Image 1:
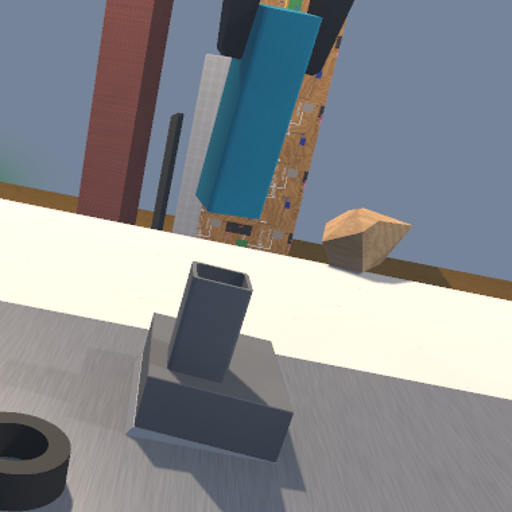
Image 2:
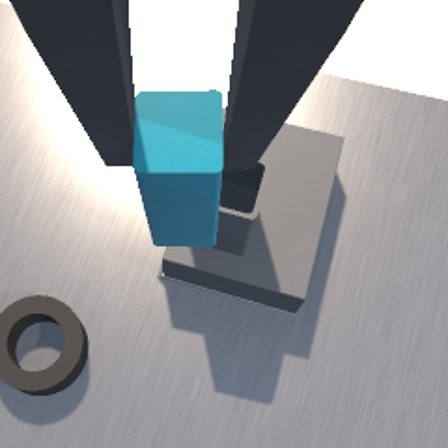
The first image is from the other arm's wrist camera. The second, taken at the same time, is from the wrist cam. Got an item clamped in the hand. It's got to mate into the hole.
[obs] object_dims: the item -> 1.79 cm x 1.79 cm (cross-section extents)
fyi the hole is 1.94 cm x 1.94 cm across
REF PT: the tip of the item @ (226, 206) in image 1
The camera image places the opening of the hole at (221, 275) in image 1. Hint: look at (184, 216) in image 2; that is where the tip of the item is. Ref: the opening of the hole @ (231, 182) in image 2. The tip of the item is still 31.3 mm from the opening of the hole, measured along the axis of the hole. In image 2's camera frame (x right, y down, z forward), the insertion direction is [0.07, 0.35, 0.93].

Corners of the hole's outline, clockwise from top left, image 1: (196, 262), (244, 274), (248, 289), (197, 276)
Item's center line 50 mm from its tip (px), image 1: (271, 50)
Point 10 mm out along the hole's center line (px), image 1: (229, 250)
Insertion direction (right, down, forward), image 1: [-0.20, 0.92, 0.35]
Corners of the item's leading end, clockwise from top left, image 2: (154, 186), (216, 187), (215, 247), (152, 246)
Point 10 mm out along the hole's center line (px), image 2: (233, 169)
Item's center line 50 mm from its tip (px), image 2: (179, 152)
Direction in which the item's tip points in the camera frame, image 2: [0.12, 0.26, 0.96]
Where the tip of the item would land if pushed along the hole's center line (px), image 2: (183, 251)
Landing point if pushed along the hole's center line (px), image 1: (201, 293)
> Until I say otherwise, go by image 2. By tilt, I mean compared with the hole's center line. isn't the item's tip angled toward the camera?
no
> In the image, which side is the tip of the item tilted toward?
Right
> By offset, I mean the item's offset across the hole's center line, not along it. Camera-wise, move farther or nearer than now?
Farther
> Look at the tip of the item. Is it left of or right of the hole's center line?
Left
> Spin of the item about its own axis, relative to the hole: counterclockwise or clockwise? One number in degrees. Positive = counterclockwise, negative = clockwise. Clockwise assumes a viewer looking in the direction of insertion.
15
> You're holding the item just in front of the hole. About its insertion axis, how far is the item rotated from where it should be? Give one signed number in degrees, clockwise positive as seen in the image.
-15°
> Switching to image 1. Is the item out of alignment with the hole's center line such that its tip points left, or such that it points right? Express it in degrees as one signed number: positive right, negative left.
0
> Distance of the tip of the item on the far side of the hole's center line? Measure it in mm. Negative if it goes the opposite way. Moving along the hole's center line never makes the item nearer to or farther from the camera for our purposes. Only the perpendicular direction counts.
-29
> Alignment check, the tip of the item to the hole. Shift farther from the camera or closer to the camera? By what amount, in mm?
Farther, 29 mm
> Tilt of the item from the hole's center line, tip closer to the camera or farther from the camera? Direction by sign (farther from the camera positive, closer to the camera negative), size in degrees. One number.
6
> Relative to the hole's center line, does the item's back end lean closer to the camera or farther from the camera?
Closer
